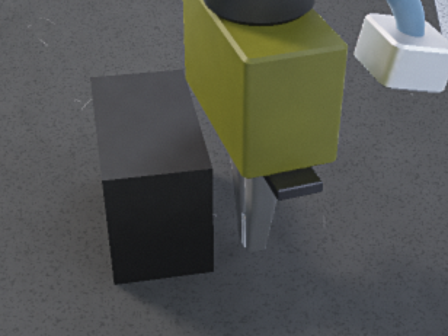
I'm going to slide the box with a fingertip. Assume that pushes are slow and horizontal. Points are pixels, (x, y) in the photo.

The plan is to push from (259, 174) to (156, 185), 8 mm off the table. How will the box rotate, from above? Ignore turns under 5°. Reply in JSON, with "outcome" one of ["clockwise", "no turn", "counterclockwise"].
{"outcome": "counterclockwise"}

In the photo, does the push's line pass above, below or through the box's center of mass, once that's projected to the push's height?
Above it

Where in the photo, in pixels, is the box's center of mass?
(150, 171)

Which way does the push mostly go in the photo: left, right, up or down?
left
